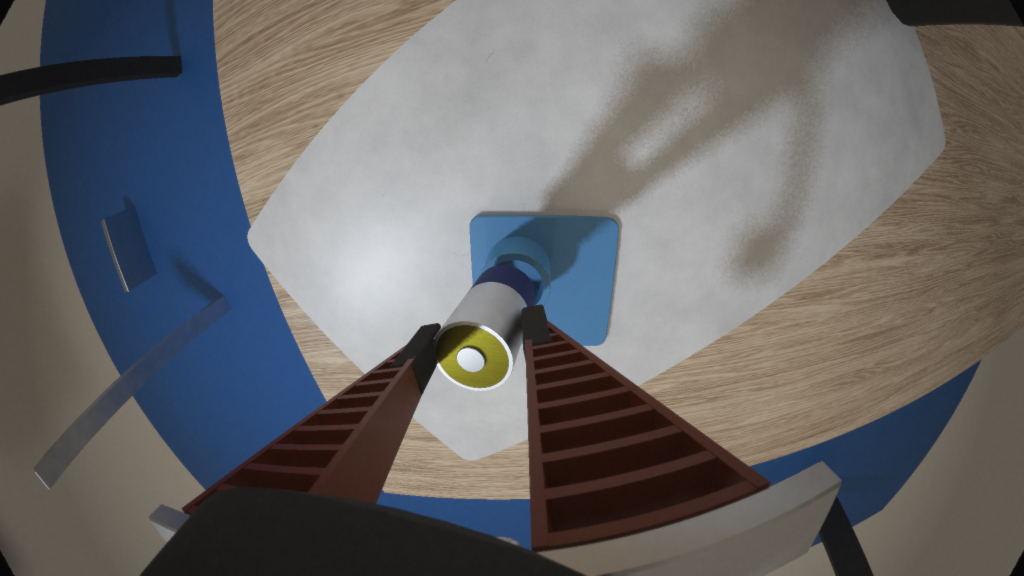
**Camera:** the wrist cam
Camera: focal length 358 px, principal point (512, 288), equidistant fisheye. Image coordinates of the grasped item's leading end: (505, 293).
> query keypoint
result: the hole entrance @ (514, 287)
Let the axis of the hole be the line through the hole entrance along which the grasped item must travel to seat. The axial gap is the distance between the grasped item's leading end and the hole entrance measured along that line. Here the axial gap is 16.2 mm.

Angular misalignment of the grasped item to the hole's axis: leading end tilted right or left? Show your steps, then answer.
Leading end at (505, 293)
50 mm back along its center line: (479, 343)
If it were straight, that would be at (493, 348)
The difference has a component of 15.1 px left
At about 2.42 px/mm, that's 15.1 / 2.42 = 6.2 mm
Its tail end leans asin(6.2 / 50) = 7° that way, so its leading end points right
So: right
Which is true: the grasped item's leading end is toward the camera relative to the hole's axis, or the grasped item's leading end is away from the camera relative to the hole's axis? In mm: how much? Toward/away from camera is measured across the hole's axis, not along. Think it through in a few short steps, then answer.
Leading end at (505, 293), hole at (514, 287)
Gap along the axis ≈ 16.2 mm
Pushed straight in, it lands at (507, 281)
Its miss has a component of 5.0 px toward the camera
Scale that way ≈ 1.57 px/mm
Offset = 5.0 / 1.57 = 3.2 mm
So: 3.2 mm toward
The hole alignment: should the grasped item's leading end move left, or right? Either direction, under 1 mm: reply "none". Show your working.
Leading end at (505, 293), hole at (514, 287)
Gap along the axis ≈ 16.2 mm
Pushed straight in, it lands at (507, 281)
Its miss has a component of 7.3 px left
Scale that way ≈ 1.74 px/mm
Offset = 7.3 / 1.74 = 4.2 mm
So: right
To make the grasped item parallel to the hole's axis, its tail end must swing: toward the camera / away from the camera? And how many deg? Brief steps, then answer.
Leading end at (505, 293)
50 mm back along its center line: (479, 343)
If it were straight, that would be at (493, 348)
The difference has a component of 1.0 px toward the camera
At about 1.96 px/mm, that's 1.0 / 1.96 = 0.5 mm
Its tail end leans asin(0.5 / 50) = 1° that way, so its leading end points away from the camera
So: 1° away
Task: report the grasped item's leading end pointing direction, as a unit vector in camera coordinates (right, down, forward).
[0.20, -0.40, 0.90]
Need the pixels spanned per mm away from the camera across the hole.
1.6
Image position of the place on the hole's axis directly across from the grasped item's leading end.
(511, 300)
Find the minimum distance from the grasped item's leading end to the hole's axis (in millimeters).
5.3
